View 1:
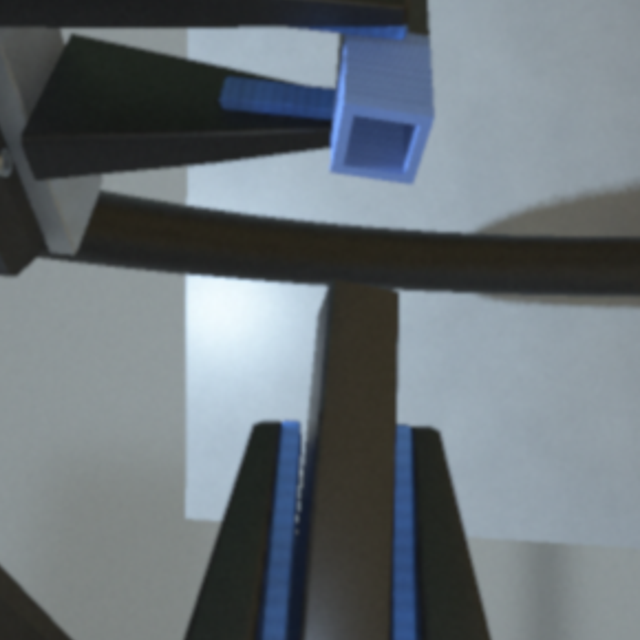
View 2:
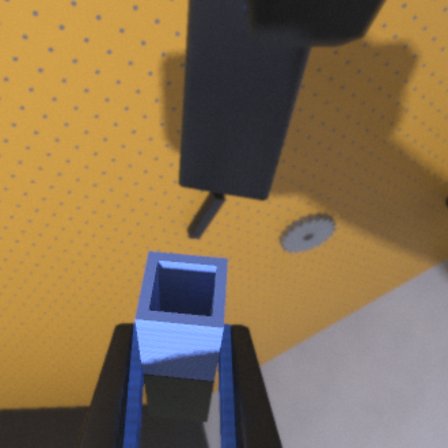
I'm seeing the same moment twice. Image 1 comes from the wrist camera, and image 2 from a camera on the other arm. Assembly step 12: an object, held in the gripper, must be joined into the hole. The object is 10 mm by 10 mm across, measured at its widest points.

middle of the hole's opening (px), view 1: (380, 146)
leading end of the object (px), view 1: (357, 305)
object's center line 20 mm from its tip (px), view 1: (349, 433)
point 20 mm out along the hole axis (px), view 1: (379, 239)
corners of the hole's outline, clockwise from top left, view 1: (353, 115), (419, 125), (404, 175), (342, 165)
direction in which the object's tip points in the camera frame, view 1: [0.05, -0.84, 0.54]
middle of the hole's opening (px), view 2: (183, 287)
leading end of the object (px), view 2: (227, 163)
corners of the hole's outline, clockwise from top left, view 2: (157, 260), (216, 265), (212, 316), (148, 310)
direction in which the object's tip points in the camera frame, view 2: [-0.06, 0.58, 0.81]
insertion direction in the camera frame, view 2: [-0.03, 0.60, 0.80]
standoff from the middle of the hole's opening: 28.7 mm
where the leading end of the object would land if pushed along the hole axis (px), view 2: (211, 300)
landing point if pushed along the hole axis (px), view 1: (361, 167)

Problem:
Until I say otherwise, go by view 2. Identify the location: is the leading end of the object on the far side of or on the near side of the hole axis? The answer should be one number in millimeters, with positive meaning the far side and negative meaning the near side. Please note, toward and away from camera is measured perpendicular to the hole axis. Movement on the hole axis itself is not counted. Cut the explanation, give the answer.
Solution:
-2.3

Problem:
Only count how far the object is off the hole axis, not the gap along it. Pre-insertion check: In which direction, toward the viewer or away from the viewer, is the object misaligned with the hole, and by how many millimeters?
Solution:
Toward the viewer, 2.3 mm

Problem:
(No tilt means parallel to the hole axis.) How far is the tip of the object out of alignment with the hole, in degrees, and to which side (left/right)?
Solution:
2 degrees, left

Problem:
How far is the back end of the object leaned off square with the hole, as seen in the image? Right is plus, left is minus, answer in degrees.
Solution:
2°

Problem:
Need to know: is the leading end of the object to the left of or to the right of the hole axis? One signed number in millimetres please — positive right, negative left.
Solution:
4.8

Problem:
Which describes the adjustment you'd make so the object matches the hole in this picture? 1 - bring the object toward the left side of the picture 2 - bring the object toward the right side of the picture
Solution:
1

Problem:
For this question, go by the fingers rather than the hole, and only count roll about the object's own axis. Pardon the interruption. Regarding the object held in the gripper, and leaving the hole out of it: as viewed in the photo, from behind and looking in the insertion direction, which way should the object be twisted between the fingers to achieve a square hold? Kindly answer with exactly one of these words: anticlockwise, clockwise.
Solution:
anticlockwise

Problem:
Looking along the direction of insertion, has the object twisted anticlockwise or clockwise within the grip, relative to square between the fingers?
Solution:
clockwise

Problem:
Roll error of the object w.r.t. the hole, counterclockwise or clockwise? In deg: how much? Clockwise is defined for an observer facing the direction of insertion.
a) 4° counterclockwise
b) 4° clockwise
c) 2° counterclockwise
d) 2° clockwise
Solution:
b

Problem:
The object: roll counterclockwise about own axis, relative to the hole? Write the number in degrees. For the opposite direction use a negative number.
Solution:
-4

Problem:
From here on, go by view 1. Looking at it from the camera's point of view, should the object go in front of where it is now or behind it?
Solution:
front

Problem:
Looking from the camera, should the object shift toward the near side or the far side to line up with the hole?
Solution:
Near side
